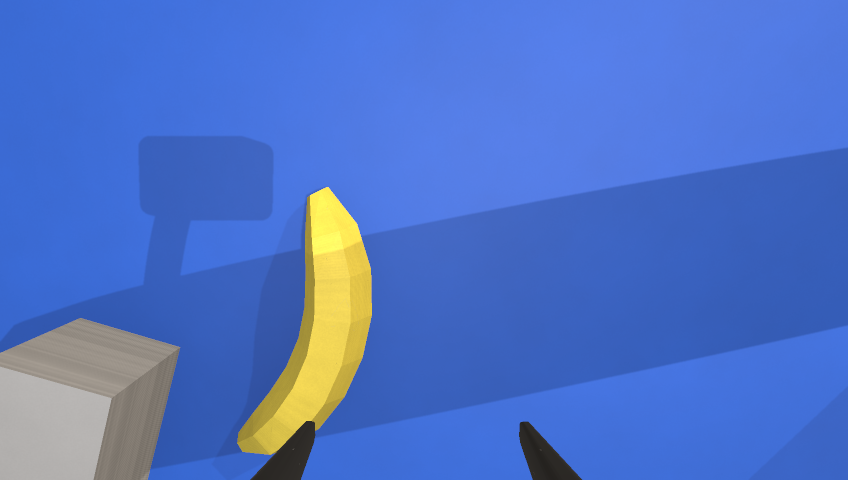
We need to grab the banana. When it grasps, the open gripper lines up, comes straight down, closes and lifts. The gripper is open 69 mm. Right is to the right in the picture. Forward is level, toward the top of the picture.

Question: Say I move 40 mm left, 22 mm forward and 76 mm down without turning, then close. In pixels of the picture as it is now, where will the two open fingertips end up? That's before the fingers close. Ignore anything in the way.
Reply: (270, 298) and (407, 299)

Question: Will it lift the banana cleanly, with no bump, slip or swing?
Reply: Yes
